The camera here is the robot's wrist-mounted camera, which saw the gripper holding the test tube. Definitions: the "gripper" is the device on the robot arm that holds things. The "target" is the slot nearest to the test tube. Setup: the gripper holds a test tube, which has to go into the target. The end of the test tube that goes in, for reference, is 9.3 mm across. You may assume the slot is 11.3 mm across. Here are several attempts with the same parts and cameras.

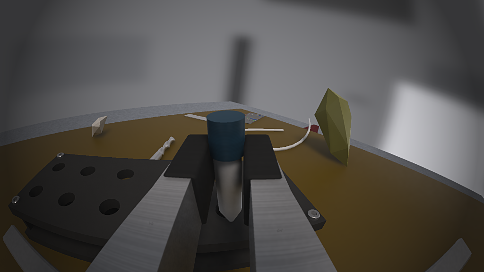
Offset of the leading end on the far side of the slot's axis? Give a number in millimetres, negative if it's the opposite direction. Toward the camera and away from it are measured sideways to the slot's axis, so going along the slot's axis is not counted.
-6.5
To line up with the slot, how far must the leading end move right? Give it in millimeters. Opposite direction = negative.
-2.3
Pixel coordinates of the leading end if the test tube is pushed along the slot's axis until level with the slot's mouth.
[231, 220]

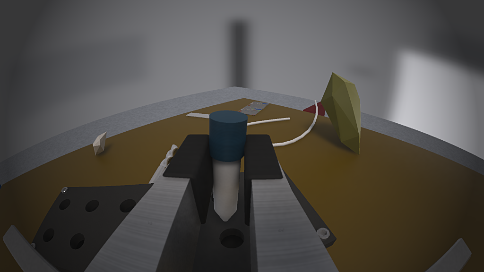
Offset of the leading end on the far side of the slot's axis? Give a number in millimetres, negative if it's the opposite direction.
+4.8
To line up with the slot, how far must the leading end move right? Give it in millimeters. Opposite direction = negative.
+2.1
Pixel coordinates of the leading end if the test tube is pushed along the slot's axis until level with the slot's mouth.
[226, 230]

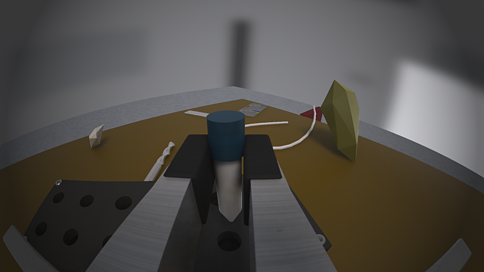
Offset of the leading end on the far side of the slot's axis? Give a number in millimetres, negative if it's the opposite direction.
+5.5
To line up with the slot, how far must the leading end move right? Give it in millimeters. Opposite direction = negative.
-0.5
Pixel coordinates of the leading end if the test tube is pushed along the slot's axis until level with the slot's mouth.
[230, 231]

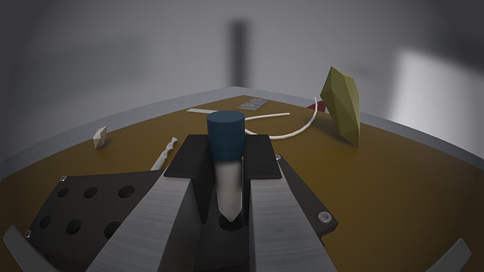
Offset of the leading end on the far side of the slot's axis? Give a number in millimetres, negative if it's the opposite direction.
0.0
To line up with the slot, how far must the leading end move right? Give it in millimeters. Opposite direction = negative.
0.0
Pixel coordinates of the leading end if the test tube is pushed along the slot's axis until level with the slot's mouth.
[231, 221]

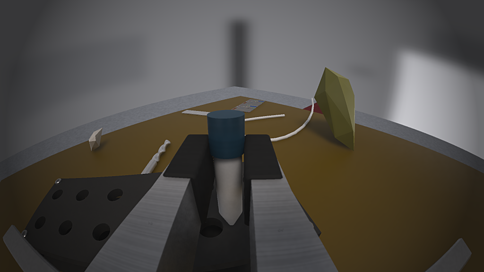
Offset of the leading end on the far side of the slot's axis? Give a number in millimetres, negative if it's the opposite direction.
-2.0
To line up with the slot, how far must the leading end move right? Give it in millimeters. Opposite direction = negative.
-9.3
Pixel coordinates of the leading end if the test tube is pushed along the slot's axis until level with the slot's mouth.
[231, 228]

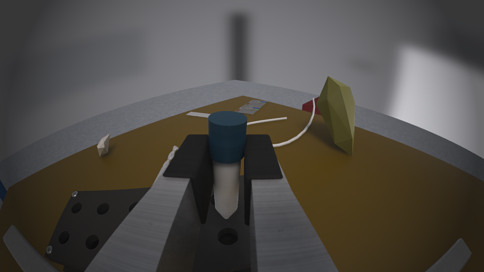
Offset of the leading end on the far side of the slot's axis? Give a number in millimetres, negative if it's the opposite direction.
-1.5
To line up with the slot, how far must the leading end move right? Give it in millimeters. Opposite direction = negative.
-0.3
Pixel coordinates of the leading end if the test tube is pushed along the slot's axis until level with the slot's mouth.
[228, 238]

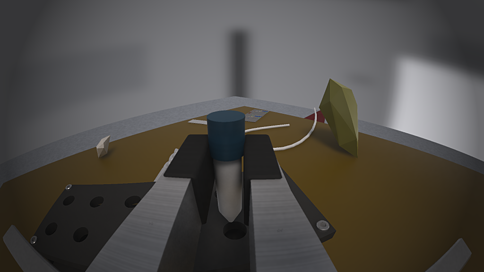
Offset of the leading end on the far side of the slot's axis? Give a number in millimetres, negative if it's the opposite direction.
-0.6
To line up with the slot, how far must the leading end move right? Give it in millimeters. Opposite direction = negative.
+1.5
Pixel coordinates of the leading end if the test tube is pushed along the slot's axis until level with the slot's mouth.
[231, 231]

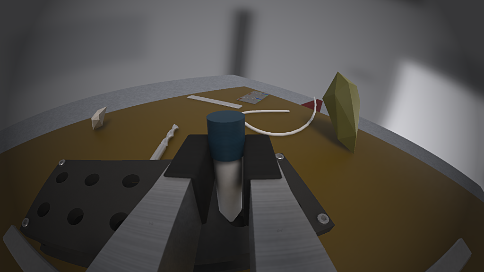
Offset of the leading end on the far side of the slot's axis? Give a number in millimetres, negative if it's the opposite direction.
-4.3
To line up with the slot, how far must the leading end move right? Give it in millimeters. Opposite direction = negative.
+3.1
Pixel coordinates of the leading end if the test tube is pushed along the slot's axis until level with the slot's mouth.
[230, 223]
